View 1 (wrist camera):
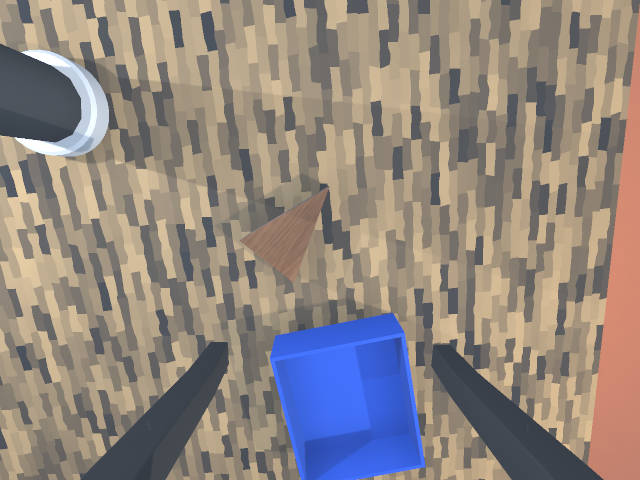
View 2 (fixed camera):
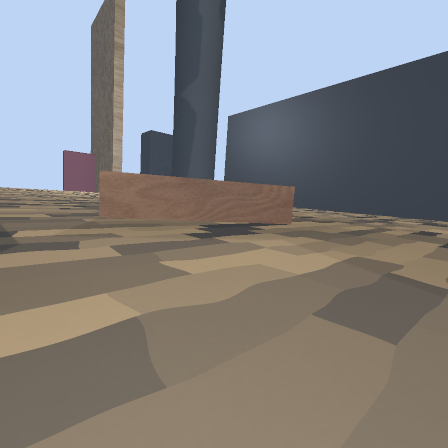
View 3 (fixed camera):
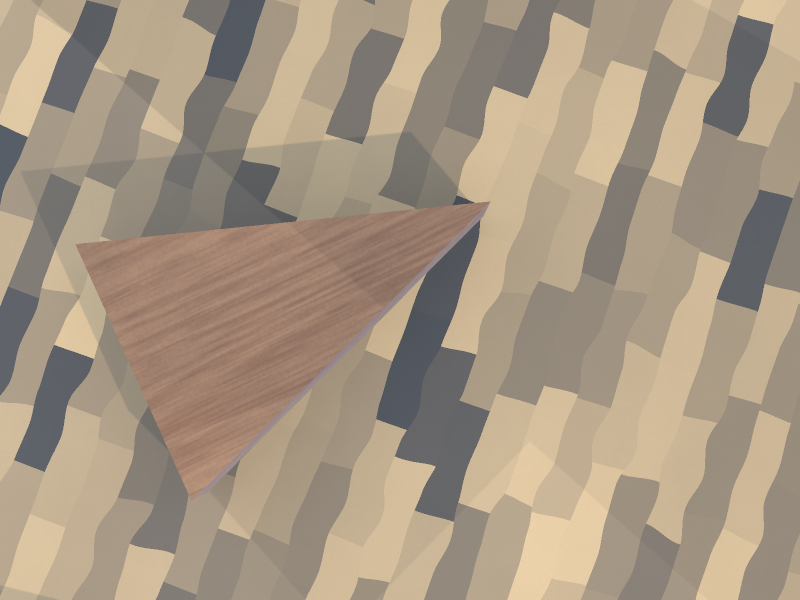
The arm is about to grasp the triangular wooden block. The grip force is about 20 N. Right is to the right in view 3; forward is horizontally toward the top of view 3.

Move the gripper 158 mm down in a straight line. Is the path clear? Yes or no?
Yes
